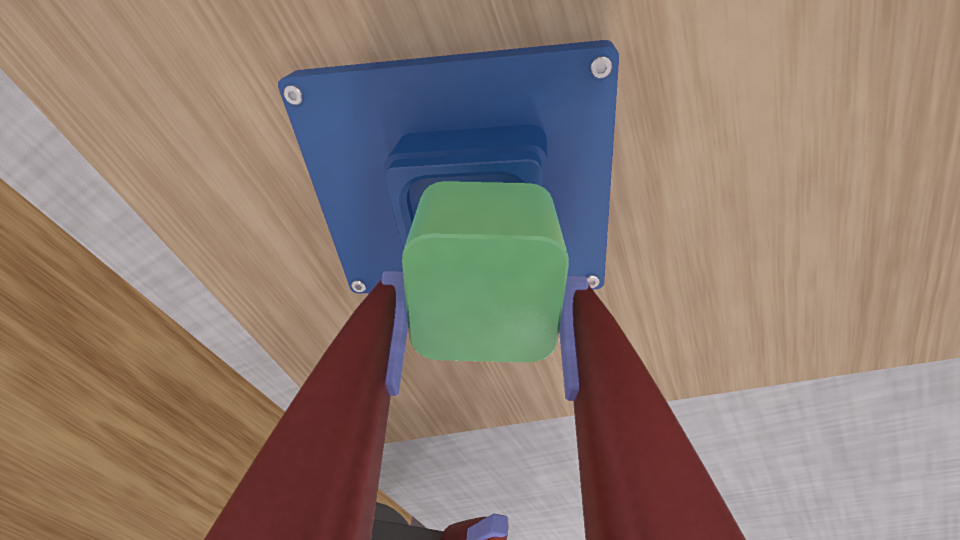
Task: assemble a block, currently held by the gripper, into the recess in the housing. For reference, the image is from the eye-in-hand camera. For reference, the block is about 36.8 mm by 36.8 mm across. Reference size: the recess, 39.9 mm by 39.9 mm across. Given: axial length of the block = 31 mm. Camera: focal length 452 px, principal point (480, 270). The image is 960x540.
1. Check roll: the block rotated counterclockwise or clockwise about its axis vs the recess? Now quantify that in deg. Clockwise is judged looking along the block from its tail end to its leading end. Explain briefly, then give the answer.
Across its leading end, its midline runs from (424, 239) to (546, 242)
Matched to the recess, that would run from (425, 246) to (547, 236)
So it's rolled about 7° clockwise
So: 7° clockwise
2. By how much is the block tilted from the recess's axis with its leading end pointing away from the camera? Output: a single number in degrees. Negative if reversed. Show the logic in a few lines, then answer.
Leading end at (485, 241)
30 mm back along its center line: (484, 303)
If it were straight, that would be at (473, 310)
The difference has a component of 8.2 px closer to the camera
At about 3.16 px/mm, that's 8.2 / 3.16 = 2.6 mm
Its tail end leans asin(2.6 / 30) = 5° that way, so its leading end points farther from the camera
So: 5
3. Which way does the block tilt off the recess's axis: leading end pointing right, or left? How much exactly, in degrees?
4° left
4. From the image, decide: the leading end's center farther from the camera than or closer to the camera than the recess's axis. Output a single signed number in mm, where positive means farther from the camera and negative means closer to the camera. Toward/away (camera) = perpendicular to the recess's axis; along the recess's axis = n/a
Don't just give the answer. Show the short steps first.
Leading end at (485, 241), recess at (469, 233)
Gap along the axis ≈ 19.5 mm
Pushed straight in, it lands at (491, 208)
Its miss has a component of 28.6 px closer to the camera
Scale that way ≈ 2.59 px/mm
Offset = 28.6 / 2.59 = 11.0 mm
So: -11.0
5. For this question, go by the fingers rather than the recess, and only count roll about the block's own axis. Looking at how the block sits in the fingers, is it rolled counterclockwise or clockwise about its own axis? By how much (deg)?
0°
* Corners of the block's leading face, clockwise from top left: (421, 182), (553, 185), (541, 292), (427, 289)
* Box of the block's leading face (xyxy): [421, 182, 553, 292]
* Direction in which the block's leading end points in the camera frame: [0.02, -0.54, 0.84]
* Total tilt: 6°
